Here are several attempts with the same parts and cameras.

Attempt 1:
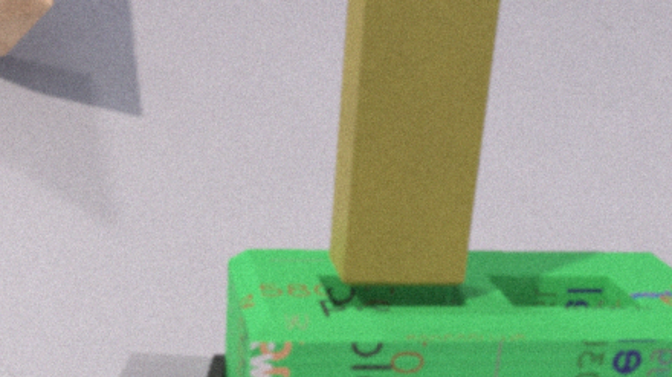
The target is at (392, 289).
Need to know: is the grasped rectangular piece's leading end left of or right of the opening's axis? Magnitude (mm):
0.0 mm
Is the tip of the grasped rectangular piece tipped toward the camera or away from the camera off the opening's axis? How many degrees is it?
0 degrees
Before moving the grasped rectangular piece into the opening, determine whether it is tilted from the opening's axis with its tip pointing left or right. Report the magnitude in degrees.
0 degrees
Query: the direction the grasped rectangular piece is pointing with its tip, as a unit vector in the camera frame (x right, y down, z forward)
[-0.06, 0.90, 0.43]

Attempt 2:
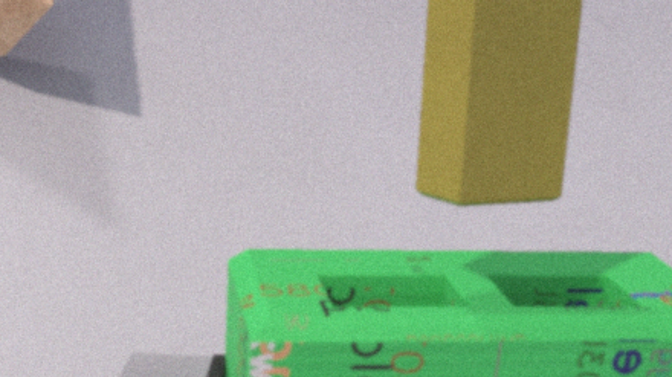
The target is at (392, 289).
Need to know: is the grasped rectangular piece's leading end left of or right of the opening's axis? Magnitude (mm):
Right, 8.4 mm
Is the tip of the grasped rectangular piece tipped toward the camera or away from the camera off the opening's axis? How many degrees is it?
Toward, 6 degrees
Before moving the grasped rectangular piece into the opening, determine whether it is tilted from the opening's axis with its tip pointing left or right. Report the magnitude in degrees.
Right, 2 degrees
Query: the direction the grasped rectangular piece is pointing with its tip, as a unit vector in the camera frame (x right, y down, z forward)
[-0.03, 0.95, 0.32]

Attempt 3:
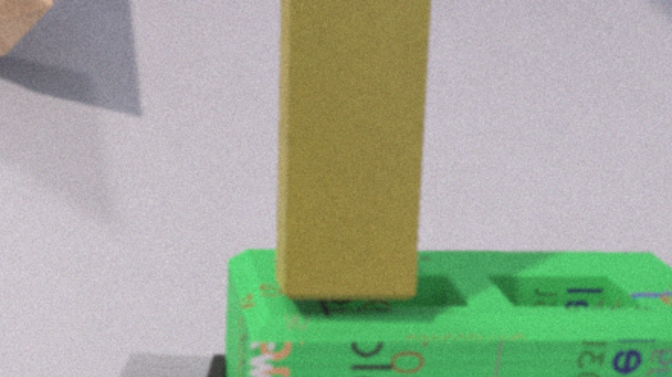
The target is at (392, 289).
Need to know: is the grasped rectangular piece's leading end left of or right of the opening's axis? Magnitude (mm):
Left, 4.9 mm
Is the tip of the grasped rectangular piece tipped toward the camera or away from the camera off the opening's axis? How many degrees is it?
Toward, 9 degrees
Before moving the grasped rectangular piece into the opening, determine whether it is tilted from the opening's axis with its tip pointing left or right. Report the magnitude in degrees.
Right, 3 degrees
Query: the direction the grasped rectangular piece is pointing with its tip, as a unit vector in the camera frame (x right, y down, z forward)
[-0.03, 0.96, 0.28]

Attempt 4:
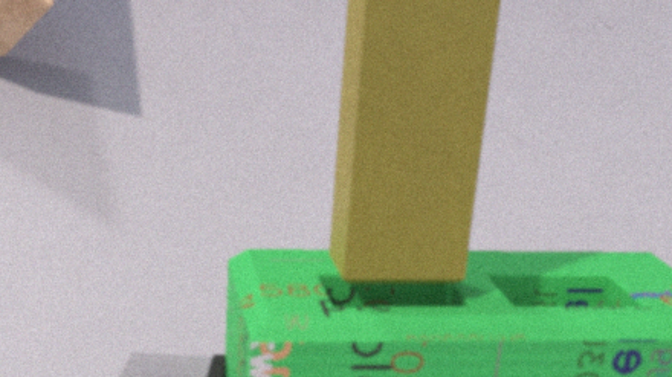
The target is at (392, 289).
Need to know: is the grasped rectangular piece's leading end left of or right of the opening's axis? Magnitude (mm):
0.0 mm
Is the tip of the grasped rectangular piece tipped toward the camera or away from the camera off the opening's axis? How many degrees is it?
0 degrees
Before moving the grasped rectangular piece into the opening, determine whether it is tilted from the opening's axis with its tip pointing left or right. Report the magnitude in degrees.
0 degrees
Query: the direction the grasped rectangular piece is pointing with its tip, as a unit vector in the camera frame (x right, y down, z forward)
[-0.06, 0.90, 0.43]

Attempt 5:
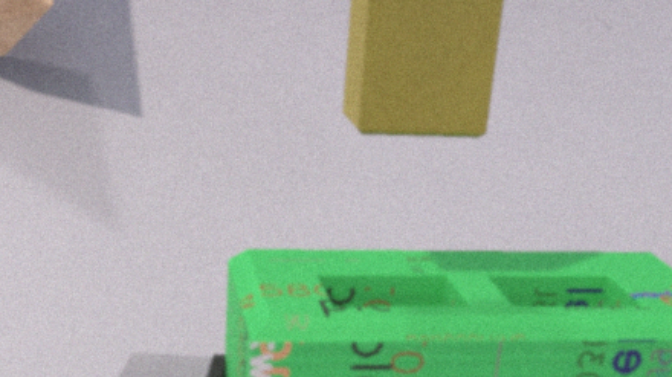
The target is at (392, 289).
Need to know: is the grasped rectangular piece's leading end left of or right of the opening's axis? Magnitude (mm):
Right, 0.3 mm
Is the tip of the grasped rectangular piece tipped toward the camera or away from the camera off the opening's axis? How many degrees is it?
0 degrees
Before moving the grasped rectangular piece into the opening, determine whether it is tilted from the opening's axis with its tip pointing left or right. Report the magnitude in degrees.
0 degrees
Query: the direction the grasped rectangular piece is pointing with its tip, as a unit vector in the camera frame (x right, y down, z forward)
[-0.06, 0.90, 0.42]

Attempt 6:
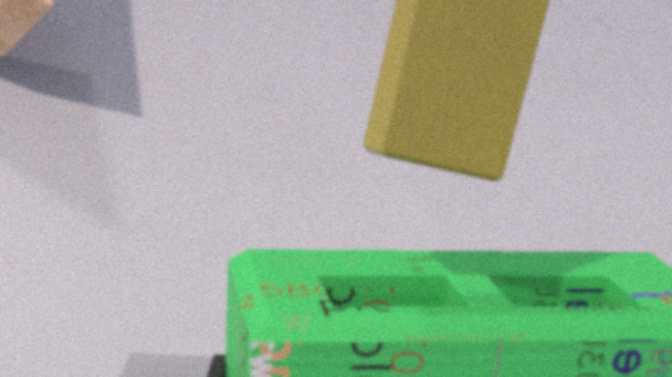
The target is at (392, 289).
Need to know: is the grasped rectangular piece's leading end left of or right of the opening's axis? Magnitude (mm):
Right, 2.4 mm
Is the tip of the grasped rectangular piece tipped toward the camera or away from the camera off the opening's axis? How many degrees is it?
Toward, 13 degrees
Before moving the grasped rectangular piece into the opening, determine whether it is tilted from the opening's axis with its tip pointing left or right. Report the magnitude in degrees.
Left, 8 degrees
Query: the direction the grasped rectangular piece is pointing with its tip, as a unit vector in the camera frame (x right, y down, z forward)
[-0.22, 0.95, 0.23]

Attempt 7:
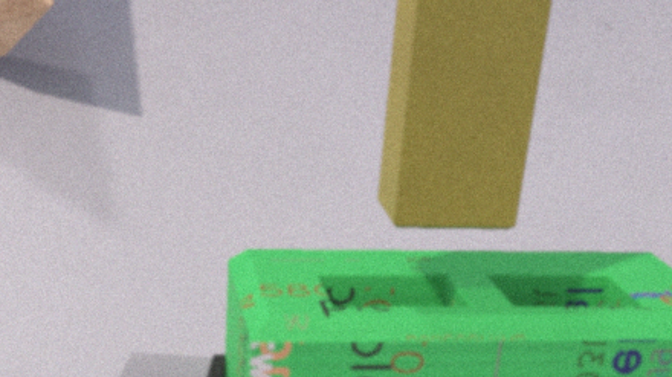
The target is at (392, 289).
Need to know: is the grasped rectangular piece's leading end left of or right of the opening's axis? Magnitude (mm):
Right, 4.4 mm
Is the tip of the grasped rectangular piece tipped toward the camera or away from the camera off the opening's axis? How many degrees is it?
Away, 2 degrees
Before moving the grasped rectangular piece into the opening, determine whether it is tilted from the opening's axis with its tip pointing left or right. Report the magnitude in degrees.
Left, 1 degree
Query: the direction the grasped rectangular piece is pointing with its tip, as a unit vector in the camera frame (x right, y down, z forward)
[-0.07, 0.89, 0.46]

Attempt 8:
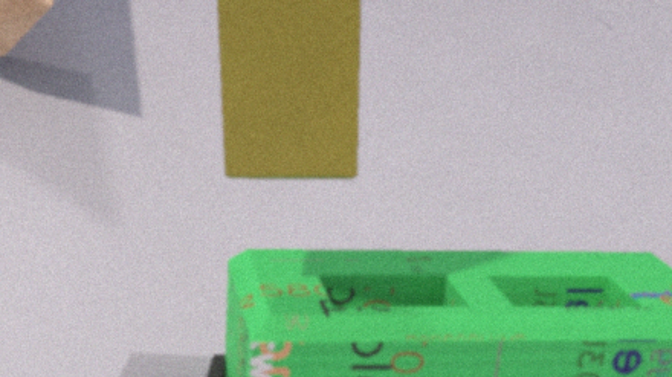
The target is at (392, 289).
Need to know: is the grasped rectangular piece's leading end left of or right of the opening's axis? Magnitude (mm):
Left, 10.8 mm
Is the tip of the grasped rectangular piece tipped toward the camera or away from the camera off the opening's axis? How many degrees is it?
Away, 5 degrees
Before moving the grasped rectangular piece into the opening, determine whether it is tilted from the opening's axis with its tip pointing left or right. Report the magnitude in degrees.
Right, 3 degrees
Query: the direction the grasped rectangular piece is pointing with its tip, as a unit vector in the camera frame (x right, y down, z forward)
[0.00, 0.86, 0.50]
